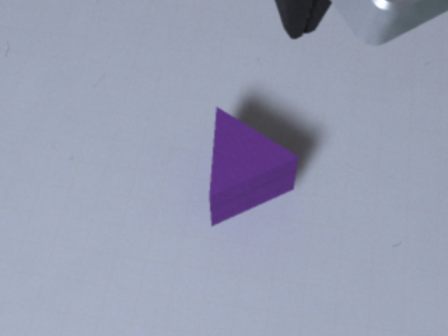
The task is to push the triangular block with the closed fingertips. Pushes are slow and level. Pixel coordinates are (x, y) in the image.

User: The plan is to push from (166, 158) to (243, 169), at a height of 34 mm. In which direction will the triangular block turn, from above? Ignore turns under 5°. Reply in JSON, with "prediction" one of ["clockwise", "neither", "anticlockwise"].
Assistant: {"prediction": "anticlockwise"}
